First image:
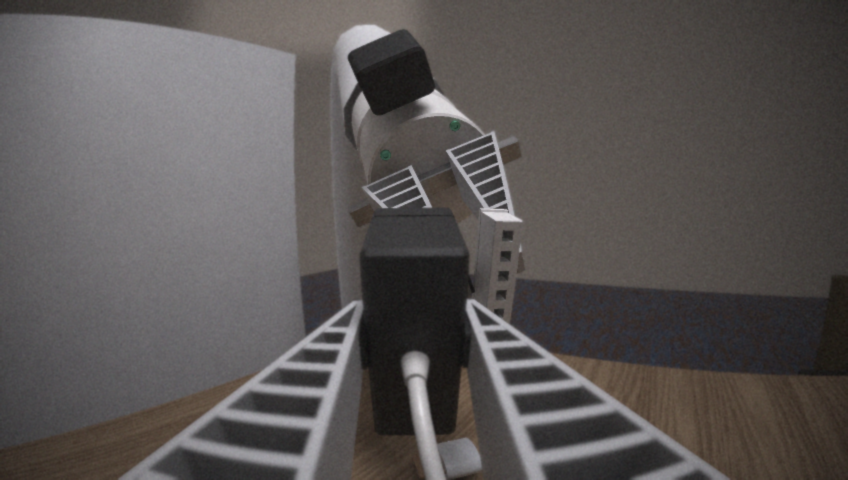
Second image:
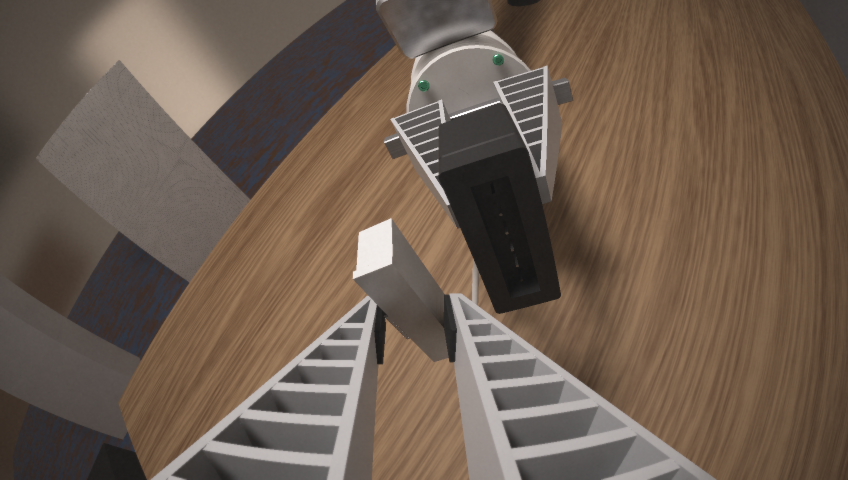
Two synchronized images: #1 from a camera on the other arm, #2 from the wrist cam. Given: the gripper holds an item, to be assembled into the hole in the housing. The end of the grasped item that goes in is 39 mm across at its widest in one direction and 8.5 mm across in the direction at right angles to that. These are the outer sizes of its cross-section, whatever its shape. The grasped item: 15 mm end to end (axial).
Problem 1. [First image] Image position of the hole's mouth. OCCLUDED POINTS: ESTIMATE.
[413, 295]
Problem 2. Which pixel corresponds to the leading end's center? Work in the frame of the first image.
[502, 285]
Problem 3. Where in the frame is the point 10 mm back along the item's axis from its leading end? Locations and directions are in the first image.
[492, 274]
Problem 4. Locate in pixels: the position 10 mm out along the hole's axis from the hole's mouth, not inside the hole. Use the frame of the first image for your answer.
[413, 279]
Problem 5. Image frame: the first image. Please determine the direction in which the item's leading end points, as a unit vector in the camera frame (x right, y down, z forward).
[0.10, 0.26, -0.96]
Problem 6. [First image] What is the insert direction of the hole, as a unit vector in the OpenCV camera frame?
[0.01, 0.35, -0.94]
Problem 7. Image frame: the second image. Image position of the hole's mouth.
[510, 245]
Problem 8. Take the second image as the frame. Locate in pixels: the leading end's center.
[412, 274]
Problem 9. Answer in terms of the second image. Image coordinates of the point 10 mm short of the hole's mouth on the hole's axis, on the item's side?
[516, 273]
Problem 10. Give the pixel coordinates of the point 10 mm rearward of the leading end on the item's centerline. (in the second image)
[415, 305]
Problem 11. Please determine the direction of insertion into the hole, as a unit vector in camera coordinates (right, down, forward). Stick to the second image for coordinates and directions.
[0.06, -0.64, 0.76]
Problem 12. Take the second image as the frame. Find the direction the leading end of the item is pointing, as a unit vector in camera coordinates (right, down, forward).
[-0.06, -0.68, 0.73]
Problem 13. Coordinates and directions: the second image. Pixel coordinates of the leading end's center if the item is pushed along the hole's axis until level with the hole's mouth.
[413, 268]
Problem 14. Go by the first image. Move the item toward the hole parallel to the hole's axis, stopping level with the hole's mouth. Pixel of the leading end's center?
[504, 289]
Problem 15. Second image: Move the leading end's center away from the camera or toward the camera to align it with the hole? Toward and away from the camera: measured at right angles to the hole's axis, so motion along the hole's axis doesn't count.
Toward
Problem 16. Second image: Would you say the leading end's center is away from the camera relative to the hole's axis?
Yes
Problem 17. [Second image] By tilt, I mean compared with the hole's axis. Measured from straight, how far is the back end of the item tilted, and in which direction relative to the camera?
4°, away from the camera
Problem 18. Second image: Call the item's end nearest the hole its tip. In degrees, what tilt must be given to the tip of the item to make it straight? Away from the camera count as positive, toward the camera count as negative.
+4°
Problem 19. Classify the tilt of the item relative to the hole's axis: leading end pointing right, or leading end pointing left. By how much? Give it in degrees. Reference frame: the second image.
7 degrees left
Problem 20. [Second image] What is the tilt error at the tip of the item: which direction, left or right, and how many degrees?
Left, 7°
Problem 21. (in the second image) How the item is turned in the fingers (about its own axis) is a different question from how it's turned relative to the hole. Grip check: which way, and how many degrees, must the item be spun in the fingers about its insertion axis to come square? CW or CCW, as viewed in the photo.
CW 25°
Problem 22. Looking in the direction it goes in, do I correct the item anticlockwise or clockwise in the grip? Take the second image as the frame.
clockwise
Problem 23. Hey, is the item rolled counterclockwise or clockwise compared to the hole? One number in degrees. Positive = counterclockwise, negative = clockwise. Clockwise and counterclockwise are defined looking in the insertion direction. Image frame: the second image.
3
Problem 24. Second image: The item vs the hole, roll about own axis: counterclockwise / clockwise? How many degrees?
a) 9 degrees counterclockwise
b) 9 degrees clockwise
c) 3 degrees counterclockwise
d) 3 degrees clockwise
c
